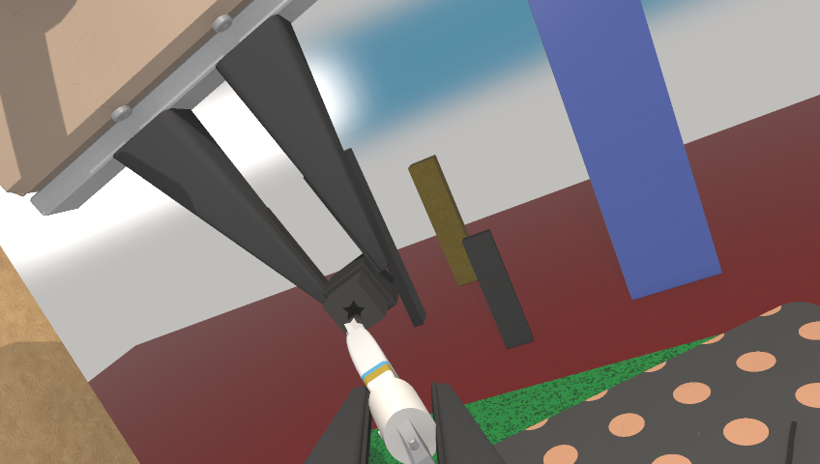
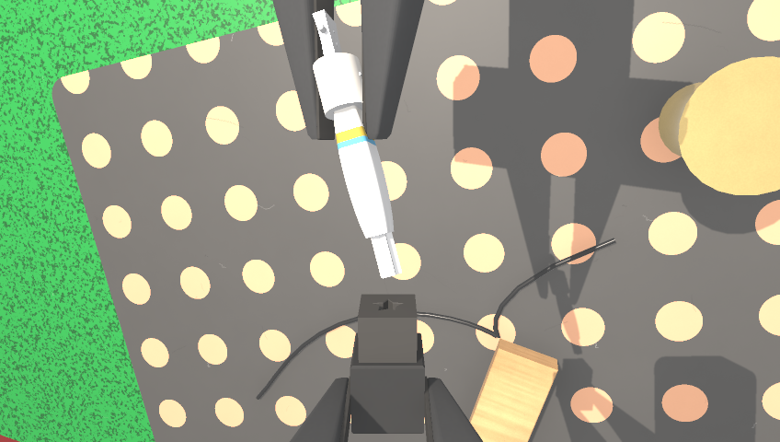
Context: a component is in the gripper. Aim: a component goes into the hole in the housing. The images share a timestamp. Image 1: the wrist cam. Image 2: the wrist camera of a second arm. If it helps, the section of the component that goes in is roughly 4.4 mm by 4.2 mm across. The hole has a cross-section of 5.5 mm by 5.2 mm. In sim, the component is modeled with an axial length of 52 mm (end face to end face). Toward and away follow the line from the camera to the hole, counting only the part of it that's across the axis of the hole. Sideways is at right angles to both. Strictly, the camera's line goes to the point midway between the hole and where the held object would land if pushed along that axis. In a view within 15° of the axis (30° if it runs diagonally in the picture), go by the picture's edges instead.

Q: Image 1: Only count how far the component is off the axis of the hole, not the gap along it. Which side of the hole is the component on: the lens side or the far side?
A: the far side
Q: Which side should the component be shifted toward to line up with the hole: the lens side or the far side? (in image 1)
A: the lens side
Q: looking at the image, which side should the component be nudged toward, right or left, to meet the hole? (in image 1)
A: left
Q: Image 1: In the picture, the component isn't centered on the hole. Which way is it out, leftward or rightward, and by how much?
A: Rightward, 0.9 mm
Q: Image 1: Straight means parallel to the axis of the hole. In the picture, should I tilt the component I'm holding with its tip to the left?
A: No
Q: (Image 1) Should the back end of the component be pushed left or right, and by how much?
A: Left, 21.4°
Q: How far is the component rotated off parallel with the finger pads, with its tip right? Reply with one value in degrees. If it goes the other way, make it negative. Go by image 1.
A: -17.9
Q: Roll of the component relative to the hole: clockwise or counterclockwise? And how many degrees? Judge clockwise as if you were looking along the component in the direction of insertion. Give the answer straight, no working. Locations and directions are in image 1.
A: 9.7 degrees clockwise
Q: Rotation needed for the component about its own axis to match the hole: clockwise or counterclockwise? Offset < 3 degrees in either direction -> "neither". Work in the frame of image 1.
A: Counterclockwise
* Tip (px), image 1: (352, 326)
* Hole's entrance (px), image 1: (354, 311)
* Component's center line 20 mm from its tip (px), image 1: (375, 368)
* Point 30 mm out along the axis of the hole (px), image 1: (332, 369)
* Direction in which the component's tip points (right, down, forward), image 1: [-0.34, -0.29, 0.90]
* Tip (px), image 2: (390, 275)
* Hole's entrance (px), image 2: (387, 305)
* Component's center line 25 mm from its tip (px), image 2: (358, 151)
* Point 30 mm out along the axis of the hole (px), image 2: (387, 150)
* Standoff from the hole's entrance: 5.5 mm
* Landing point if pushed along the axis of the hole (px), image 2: (390, 302)
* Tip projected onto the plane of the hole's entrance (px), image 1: (355, 317)
